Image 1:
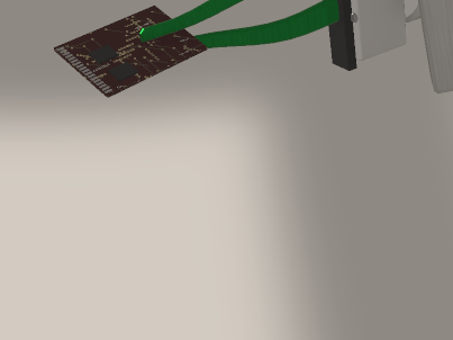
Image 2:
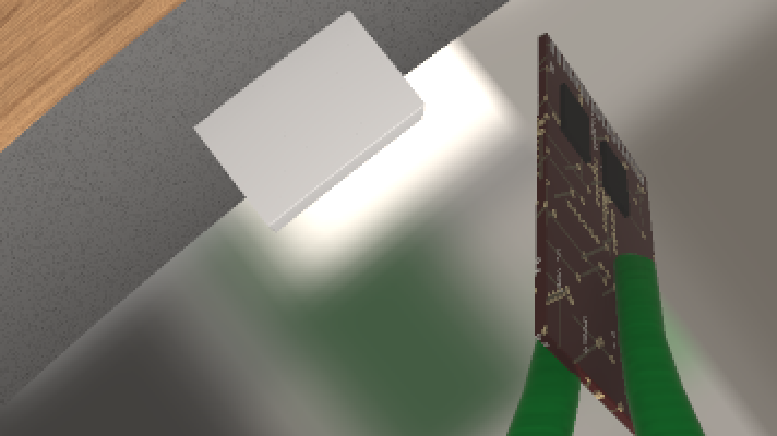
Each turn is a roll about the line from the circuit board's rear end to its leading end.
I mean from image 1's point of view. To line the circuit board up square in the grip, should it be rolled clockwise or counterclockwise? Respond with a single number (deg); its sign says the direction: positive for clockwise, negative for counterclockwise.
-25

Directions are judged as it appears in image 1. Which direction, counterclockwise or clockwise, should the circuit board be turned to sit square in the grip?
Counterclockwise
